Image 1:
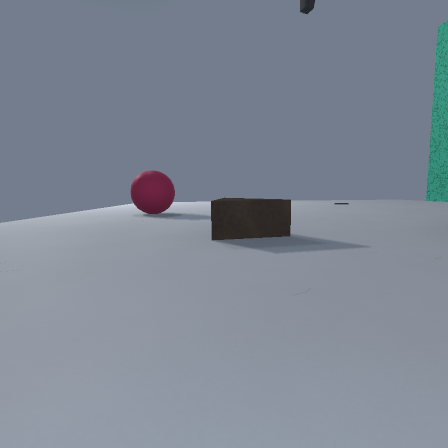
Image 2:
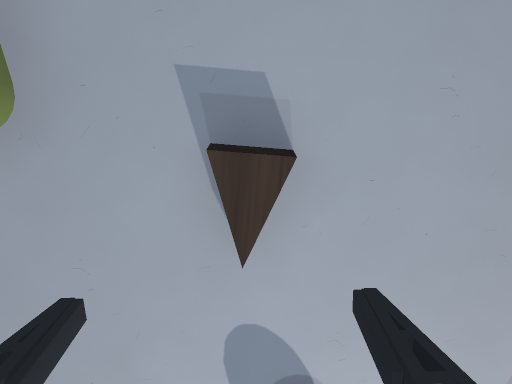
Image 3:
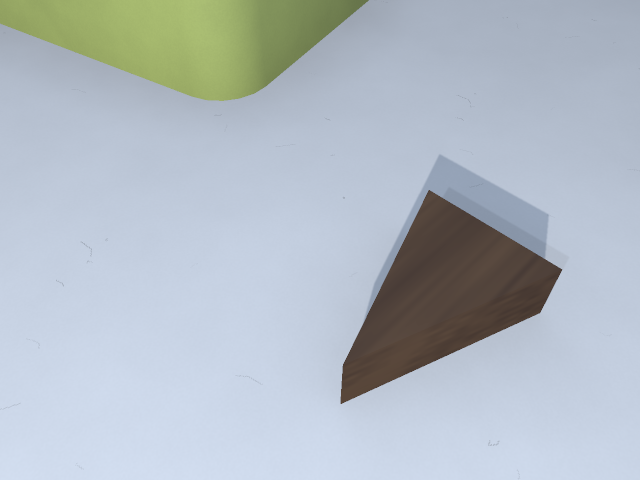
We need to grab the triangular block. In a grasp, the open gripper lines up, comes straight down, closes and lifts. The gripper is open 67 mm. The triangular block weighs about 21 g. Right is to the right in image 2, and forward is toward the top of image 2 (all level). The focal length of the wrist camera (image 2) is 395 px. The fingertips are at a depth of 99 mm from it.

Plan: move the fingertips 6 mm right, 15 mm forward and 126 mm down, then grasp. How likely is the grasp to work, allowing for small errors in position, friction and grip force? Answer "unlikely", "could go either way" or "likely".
could go either way

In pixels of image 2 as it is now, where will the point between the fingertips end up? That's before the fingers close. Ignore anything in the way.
(246, 153)

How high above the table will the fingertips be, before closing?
13 mm

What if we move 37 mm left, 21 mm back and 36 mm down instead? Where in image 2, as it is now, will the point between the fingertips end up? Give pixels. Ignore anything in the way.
(125, 299)

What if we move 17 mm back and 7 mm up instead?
(218, 382)
